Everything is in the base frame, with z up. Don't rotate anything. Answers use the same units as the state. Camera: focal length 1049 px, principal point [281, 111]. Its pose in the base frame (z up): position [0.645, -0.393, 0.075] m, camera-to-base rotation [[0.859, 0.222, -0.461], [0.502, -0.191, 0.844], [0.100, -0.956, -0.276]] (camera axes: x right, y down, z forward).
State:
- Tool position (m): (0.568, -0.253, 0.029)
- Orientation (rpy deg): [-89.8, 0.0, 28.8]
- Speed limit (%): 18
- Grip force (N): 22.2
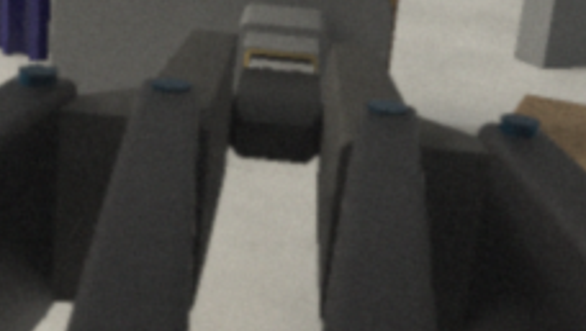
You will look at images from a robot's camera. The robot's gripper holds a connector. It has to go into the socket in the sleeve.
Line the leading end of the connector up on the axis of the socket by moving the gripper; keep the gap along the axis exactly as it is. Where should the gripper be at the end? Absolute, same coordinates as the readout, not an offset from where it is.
(0.568, -0.253, 0.028)
